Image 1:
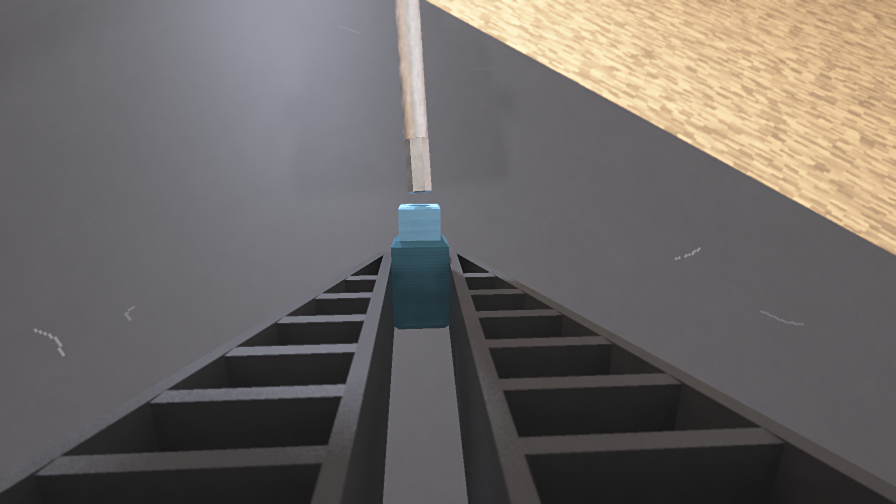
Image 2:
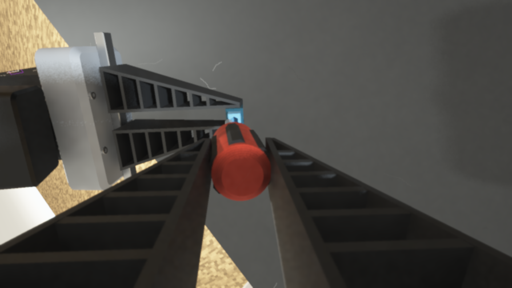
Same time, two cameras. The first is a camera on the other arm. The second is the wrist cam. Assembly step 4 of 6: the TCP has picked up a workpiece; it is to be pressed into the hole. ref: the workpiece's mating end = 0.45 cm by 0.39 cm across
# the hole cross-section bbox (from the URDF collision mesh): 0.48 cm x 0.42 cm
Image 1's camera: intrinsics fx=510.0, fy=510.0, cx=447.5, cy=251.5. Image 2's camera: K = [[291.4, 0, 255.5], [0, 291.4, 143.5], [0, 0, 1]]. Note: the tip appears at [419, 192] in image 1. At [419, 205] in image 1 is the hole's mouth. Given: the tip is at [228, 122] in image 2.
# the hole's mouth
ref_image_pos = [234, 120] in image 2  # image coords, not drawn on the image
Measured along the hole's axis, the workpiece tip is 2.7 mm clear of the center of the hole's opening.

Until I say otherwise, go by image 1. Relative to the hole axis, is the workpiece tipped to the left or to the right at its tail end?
Left
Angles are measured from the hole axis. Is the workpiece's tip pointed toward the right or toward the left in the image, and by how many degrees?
Toward the right, 3°
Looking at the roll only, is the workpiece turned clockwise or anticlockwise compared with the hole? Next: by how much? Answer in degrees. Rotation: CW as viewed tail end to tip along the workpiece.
3° clockwise
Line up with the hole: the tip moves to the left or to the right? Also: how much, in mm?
0.2 mm left
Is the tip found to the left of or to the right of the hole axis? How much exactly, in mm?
0.2 mm right
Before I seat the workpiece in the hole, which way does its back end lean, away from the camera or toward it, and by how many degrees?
Away from the camera, by 6 degrees.
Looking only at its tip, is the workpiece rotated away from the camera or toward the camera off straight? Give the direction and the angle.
Toward the camera, 6°
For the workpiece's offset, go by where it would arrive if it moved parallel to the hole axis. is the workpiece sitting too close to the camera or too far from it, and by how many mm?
too close to the camera, 3.2 mm
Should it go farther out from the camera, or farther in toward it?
Farther out from the camera, 3.2 mm.
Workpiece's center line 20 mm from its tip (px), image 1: [412, 85]
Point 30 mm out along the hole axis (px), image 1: [415, 44]
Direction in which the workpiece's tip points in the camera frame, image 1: [0.06, 0.99, 0.09]
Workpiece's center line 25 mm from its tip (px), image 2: [231, 132]
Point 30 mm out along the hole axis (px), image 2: [232, 135]
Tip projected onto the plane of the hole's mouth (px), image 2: [228, 121]
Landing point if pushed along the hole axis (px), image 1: [420, 207]
